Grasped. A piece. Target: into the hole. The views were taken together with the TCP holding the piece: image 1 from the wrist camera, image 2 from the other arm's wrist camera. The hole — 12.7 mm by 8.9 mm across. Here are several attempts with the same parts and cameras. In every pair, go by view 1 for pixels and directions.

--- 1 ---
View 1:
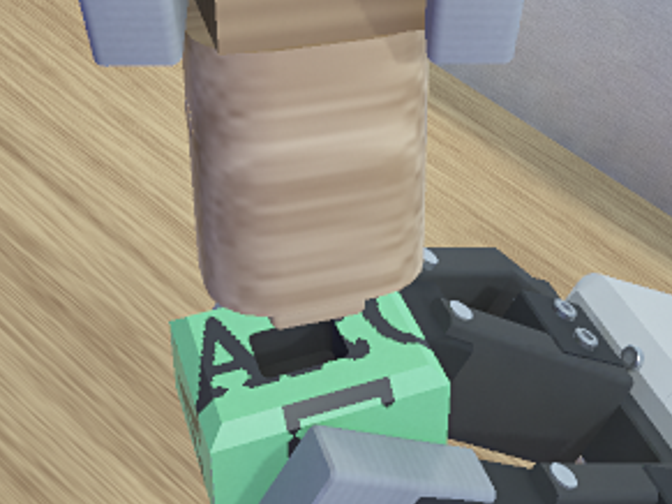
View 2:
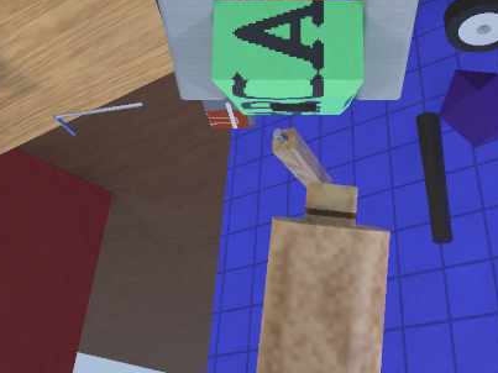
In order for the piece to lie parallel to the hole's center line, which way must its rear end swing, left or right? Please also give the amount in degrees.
0 deg
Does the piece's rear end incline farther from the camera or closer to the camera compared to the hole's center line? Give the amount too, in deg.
6 deg farther
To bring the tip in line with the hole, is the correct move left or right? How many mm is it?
2.0 mm left
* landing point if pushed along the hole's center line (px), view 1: (313, 383)

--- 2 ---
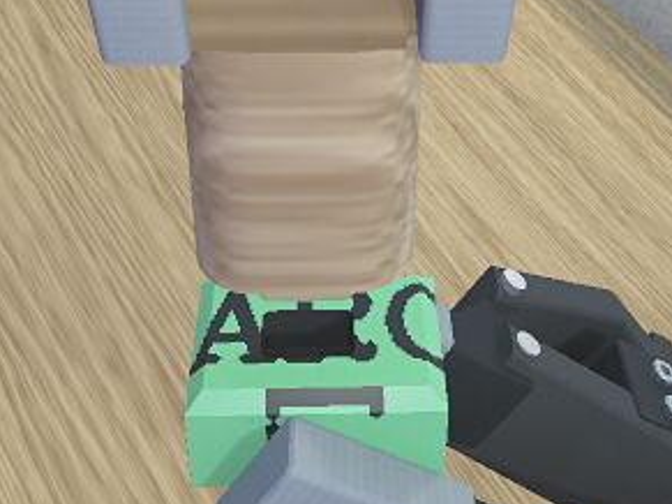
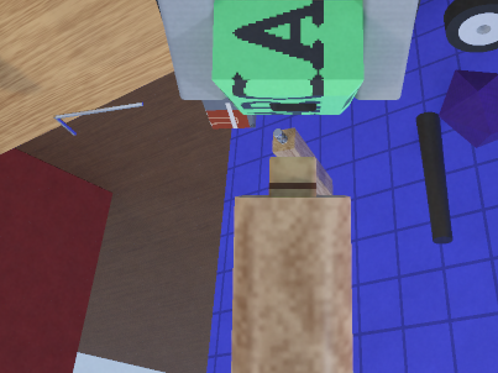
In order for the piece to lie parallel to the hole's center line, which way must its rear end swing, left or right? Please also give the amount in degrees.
0 deg
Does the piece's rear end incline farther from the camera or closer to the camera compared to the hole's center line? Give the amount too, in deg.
0 deg
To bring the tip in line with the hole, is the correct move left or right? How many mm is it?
0.0 mm
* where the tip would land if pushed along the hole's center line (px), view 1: (307, 333)

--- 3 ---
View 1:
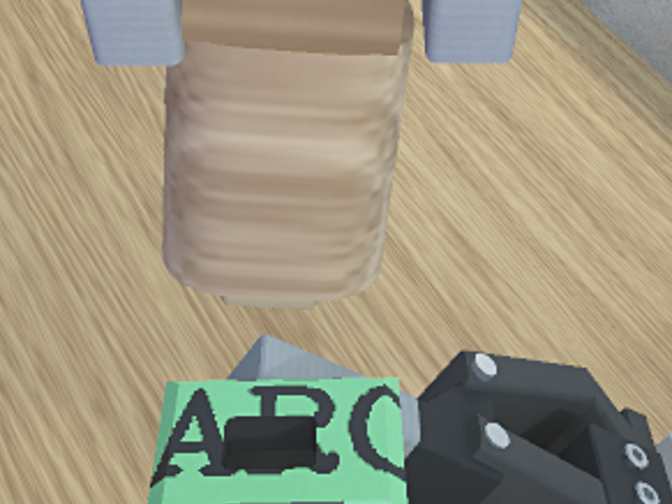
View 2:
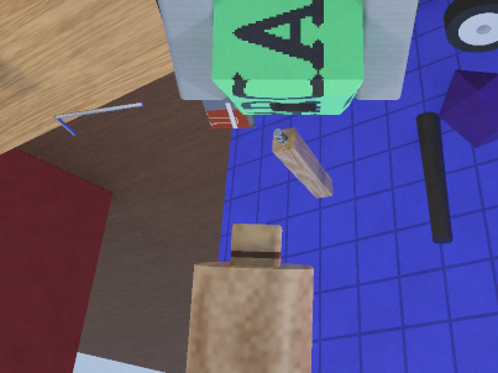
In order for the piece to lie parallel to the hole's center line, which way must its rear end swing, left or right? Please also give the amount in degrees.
5 deg left
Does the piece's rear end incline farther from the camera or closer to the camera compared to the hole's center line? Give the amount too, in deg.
1 deg farther
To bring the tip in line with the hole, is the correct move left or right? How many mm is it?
1.0 mm left
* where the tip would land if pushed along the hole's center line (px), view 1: (275, 404)
